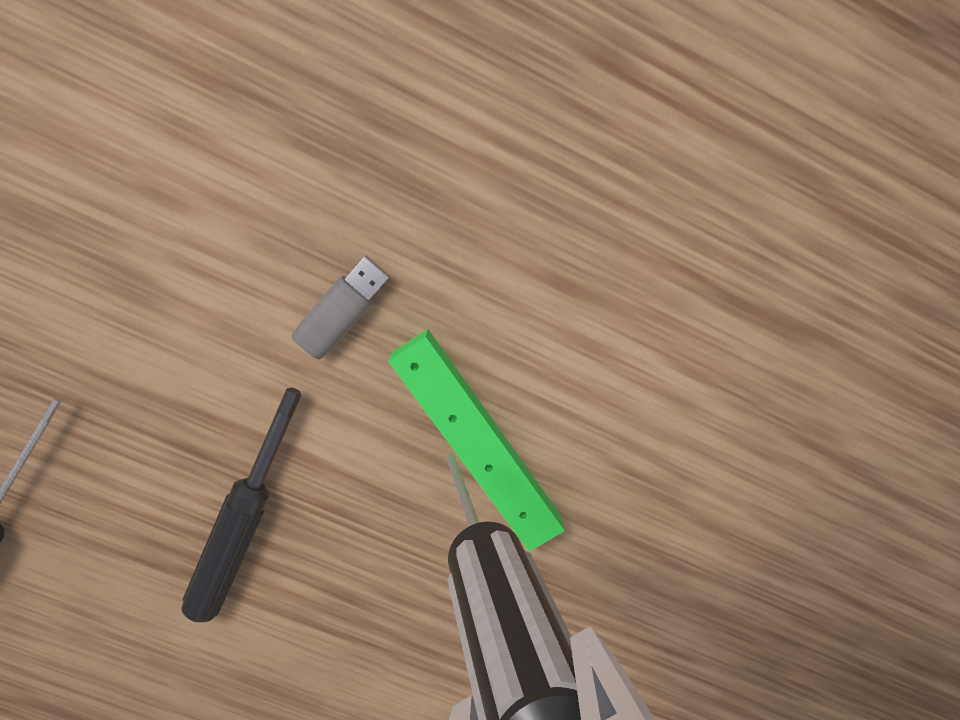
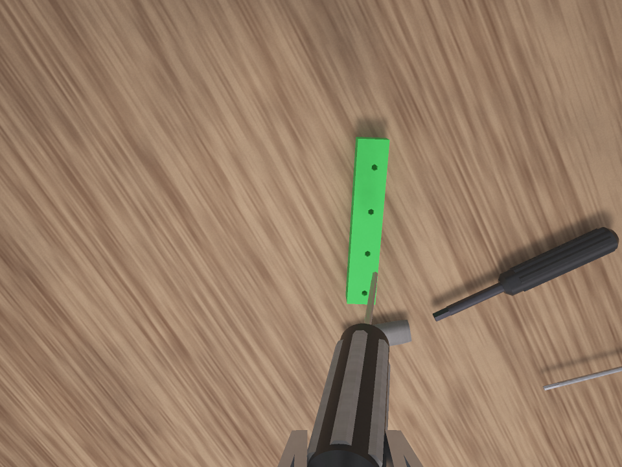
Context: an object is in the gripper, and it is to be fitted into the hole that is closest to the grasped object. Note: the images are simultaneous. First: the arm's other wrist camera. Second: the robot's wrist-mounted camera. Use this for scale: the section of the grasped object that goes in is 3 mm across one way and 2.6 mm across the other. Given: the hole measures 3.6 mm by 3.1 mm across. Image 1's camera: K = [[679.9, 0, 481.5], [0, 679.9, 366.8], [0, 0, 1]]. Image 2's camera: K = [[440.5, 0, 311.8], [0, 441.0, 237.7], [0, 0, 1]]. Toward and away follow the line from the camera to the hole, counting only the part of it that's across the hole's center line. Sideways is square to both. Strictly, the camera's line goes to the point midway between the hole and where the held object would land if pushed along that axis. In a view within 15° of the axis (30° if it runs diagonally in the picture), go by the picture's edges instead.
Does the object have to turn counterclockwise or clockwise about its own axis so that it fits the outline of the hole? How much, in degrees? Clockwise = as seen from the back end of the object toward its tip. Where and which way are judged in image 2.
Hard to tell from this view: probably between 20° clockwise and 12° counterclockwise. A closer look or another angle would help.
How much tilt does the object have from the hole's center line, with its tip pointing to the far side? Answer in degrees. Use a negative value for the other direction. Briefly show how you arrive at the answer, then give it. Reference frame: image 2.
Tip at [375, 274]
50 mm back along its center line: [368, 317]
If it were straight, that would be at [391, 319]
The difference has a component of 8.3 px to the near side
At about 2.14 px/mm, that's 8.3 / 2.14 = 3.9 mm
Its back end leans asin(3.9 / 50) = 4° that way, so its tip points to the far side
=> 4
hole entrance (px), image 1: [452, 419]
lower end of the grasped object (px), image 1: [450, 457]
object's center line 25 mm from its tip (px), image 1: [459, 483]
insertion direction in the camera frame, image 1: [0.00, -0.30, 0.95]
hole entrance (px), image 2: [367, 253]
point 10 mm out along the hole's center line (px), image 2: [369, 259]
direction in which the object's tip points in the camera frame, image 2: [0.19, -0.29, 0.94]
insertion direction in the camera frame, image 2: [0.00, -0.30, 0.95]
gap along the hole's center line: 33.8 mm
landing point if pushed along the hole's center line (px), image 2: [367, 252]
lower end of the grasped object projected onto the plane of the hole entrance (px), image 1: [454, 420]
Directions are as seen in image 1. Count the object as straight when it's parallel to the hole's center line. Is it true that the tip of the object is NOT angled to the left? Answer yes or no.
no
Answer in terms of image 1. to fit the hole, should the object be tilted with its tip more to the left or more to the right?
right
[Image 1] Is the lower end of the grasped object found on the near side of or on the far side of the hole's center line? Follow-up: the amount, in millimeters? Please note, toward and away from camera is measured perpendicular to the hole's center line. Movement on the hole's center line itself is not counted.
0.5 mm to the far side
